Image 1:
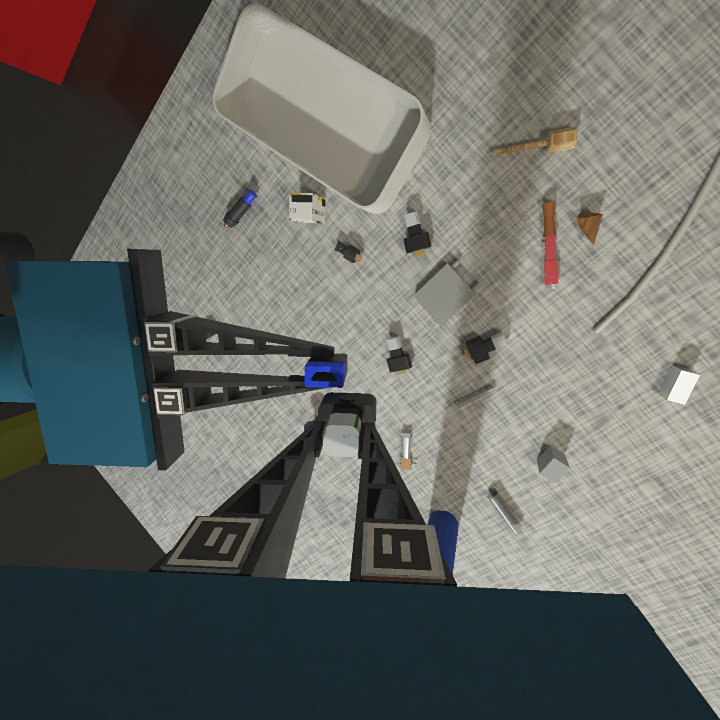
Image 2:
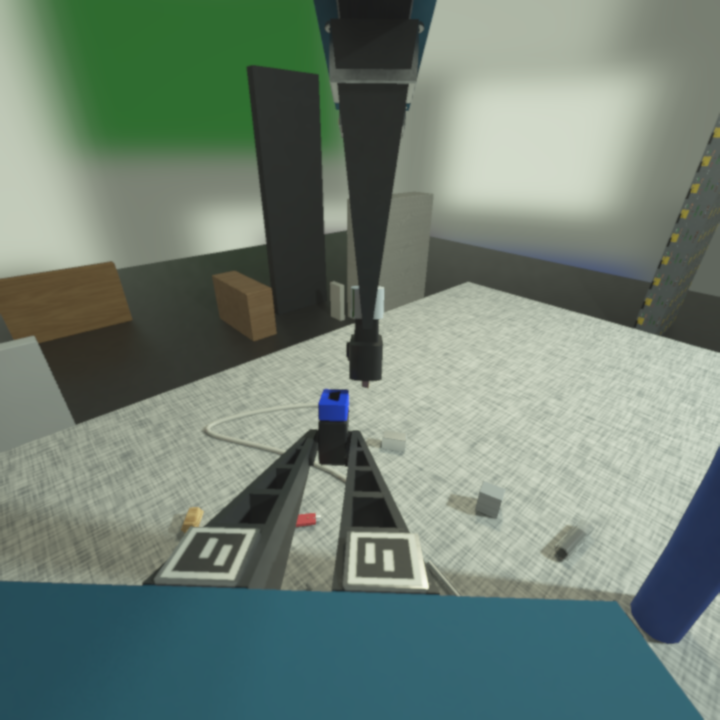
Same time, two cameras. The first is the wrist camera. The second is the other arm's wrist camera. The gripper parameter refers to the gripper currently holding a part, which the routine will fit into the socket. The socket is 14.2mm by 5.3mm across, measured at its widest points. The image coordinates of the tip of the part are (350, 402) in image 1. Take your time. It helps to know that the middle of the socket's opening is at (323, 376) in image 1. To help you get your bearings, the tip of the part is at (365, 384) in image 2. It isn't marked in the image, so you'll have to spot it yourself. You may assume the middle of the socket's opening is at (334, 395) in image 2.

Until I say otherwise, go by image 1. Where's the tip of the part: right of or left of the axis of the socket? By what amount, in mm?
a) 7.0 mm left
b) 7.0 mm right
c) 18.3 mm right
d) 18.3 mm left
c
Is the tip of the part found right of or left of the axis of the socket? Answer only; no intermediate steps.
right
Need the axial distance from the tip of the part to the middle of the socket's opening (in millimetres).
1.1 mm
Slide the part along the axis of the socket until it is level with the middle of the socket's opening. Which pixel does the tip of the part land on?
(351, 401)
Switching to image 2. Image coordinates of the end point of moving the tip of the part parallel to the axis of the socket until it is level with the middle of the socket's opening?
(365, 386)
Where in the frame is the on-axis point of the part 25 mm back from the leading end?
(366, 334)
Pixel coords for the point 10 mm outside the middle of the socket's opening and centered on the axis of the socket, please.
(334, 374)
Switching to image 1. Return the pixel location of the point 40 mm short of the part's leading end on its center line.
(342, 434)
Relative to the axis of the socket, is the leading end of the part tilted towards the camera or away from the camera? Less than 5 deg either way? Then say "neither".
neither
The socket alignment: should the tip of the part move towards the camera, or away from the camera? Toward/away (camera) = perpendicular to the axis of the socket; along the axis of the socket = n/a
towards
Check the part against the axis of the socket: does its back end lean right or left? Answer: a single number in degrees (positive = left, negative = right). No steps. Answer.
1
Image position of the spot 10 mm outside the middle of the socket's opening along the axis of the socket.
(321, 382)
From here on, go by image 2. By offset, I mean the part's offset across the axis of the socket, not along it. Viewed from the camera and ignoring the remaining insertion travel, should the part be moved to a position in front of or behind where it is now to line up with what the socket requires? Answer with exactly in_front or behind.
in_front
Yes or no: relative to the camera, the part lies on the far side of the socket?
Yes
